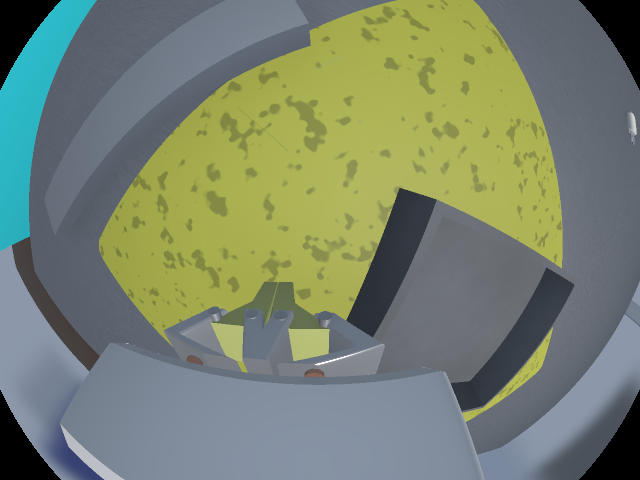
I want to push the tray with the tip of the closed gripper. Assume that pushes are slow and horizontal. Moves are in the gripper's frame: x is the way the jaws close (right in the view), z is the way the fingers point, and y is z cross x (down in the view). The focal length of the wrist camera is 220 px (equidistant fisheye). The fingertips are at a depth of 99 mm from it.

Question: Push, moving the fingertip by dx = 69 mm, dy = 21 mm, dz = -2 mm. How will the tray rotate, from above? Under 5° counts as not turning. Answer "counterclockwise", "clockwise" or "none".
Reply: none

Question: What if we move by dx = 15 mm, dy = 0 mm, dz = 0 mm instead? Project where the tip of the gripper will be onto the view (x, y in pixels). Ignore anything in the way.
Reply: [313, 302]
